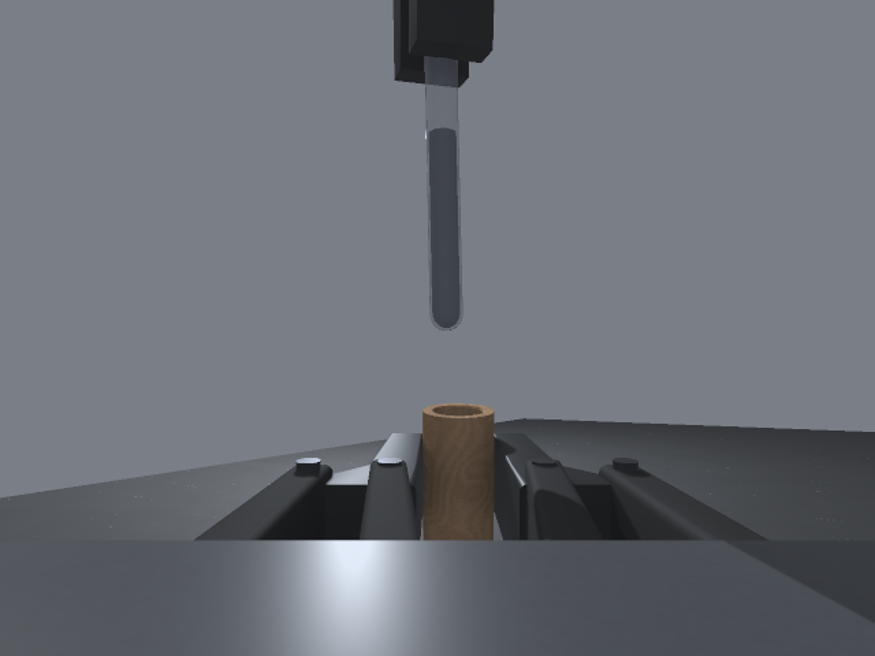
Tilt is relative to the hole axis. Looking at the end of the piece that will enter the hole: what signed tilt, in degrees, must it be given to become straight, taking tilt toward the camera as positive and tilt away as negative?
-6°

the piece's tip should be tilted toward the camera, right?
no

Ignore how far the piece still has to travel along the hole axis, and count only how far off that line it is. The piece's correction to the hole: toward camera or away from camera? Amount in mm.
Toward camera, 3.2 mm.

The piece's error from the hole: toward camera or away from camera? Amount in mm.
Away from camera, 3.2 mm.

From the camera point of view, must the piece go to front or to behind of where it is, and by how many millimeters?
To front, 3.2 mm

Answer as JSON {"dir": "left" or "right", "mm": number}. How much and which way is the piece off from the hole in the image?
{"dir": "left", "mm": 3.1}

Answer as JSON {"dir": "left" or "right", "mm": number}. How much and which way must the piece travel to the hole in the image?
{"dir": "right", "mm": 3.1}
